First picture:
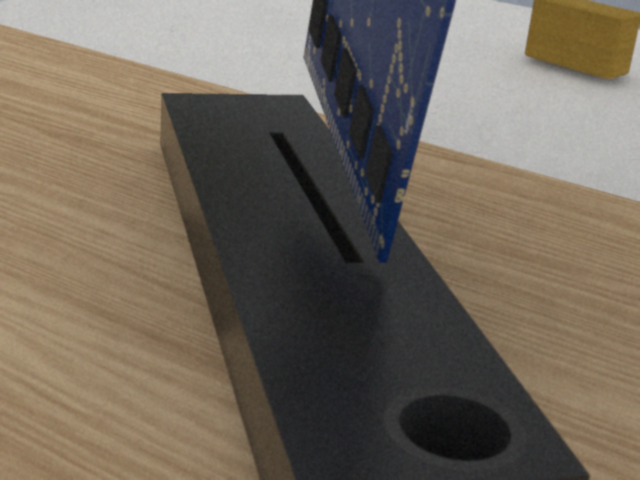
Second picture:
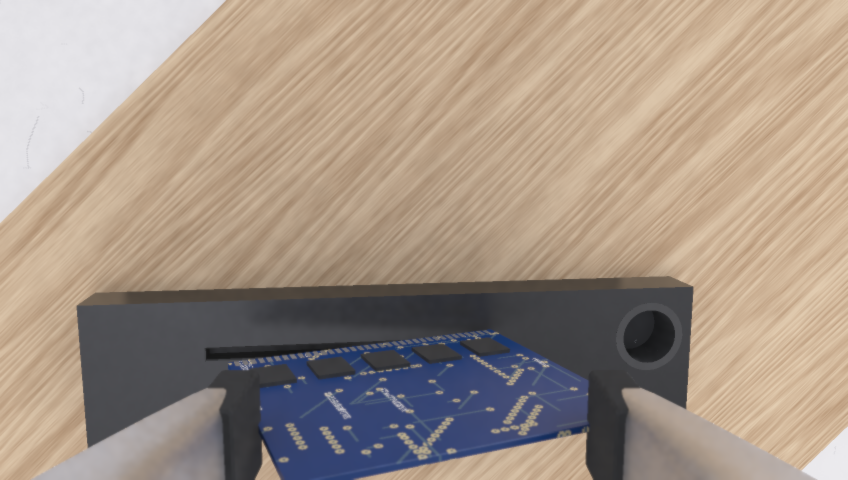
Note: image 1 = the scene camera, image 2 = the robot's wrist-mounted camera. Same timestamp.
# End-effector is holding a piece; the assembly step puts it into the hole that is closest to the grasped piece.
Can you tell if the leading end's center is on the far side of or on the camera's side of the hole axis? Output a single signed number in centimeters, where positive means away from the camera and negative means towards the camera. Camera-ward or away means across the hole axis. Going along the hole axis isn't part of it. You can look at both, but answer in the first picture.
-0.56
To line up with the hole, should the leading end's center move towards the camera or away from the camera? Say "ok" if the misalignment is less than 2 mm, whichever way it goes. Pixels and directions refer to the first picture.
Away
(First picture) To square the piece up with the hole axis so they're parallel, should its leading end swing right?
Yes
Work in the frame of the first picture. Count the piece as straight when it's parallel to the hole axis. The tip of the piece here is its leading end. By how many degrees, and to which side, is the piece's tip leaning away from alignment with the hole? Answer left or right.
5 degrees, left
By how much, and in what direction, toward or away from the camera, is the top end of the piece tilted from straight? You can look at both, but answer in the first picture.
15° toward the camera
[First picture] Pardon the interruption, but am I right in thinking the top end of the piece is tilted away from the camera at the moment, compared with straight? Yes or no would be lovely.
No
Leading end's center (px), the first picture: x=339, y=148
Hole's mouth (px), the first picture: x=309, y=187
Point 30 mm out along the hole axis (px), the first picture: x=321, y=58
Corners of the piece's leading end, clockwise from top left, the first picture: x=304, y=61, x=310, y=61, x=384, y=257, x=376, y=258
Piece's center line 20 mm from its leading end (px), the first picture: x=356, y=68
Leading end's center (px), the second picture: x=369, y=347
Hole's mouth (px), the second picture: x=342, y=349
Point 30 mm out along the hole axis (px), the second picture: x=344, y=386
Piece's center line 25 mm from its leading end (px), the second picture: x=403, y=376
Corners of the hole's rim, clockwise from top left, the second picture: x=205, y=348, x=472, y=338, x=472, y=349, x=206, y=360
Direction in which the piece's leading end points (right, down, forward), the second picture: [-0.40, -0.14, 0.91]
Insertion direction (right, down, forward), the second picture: [-0.13, -0.15, 0.98]
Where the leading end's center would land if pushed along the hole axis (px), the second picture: x=366, y=334
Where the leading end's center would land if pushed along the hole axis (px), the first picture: x=334, y=199
